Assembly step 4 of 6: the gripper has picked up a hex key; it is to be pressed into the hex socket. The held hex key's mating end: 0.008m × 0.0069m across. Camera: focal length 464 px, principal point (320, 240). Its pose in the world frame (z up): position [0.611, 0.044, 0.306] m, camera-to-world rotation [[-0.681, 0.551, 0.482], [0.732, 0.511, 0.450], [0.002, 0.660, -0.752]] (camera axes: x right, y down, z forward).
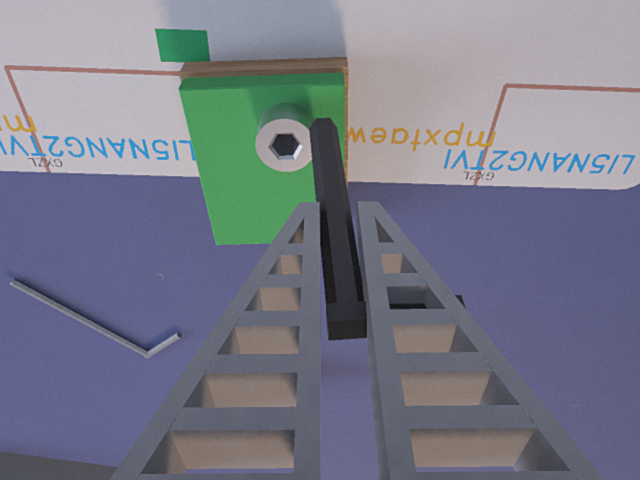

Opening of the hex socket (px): (285, 146)
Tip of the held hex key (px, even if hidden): (323, 127)
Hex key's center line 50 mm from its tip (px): (341, 268)
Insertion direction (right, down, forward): [0.00, -0.66, 0.75]
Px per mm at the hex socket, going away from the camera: 3.0
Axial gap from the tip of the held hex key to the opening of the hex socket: 0.7 mm
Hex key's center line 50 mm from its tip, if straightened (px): (324, 246)
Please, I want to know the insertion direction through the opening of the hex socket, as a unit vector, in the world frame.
[0.00, 0.00, -1.00]
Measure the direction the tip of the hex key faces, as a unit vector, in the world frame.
[-0.05, -0.14, -0.99]
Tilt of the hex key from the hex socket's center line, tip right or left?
Left
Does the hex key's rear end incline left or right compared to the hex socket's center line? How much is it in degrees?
Right, 5°
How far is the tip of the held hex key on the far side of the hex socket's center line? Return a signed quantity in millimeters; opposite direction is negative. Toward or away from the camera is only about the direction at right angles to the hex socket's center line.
-7.1
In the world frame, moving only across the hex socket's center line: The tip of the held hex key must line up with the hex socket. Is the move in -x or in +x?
+x
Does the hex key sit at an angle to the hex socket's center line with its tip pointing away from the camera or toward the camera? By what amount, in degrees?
Toward, 7°
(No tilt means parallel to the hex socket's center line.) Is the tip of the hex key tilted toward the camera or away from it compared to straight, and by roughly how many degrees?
Toward the camera, 7°
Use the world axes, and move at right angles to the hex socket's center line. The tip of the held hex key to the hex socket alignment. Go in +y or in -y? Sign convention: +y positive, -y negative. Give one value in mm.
-3.6
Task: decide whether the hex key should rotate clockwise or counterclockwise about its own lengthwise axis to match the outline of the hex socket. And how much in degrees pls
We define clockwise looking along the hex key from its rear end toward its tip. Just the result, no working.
Counterclockwise, 1°
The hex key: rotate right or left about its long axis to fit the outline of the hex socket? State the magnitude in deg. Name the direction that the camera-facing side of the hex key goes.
Left, 1°
